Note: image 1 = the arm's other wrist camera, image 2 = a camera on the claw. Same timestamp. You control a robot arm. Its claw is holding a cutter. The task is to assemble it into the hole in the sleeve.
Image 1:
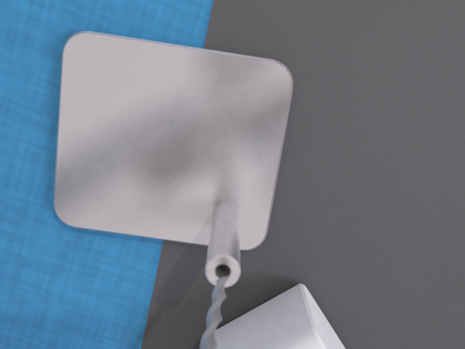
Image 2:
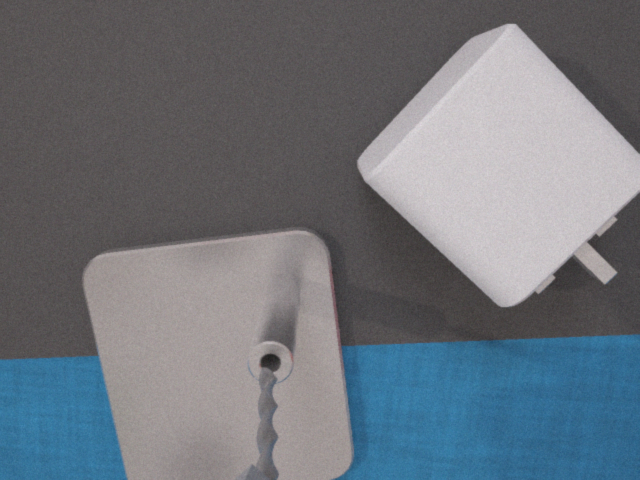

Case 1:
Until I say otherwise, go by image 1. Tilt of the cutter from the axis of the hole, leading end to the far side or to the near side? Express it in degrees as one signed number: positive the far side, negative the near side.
-3
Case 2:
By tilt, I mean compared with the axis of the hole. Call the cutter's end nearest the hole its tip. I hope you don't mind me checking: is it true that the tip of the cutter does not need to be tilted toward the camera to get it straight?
Yes
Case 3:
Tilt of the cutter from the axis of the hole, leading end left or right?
right
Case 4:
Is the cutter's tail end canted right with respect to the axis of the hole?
no
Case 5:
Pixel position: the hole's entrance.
(222, 272)
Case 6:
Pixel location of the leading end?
(222, 280)
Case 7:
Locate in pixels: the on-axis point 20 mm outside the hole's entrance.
(220, 312)
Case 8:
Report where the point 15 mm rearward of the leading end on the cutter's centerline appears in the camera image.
(215, 314)
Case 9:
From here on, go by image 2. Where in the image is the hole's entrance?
(270, 363)
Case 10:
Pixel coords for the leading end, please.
(268, 373)
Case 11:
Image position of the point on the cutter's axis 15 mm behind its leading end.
(267, 417)
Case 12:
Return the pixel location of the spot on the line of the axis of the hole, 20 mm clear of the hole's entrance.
(261, 414)
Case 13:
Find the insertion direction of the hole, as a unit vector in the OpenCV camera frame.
[0.00, -0.24, 0.97]
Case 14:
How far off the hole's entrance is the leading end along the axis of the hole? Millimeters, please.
4.5 mm
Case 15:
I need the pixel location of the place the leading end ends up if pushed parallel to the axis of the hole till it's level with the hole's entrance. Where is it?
(270, 363)
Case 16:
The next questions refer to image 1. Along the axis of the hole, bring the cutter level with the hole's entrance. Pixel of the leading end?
(222, 272)
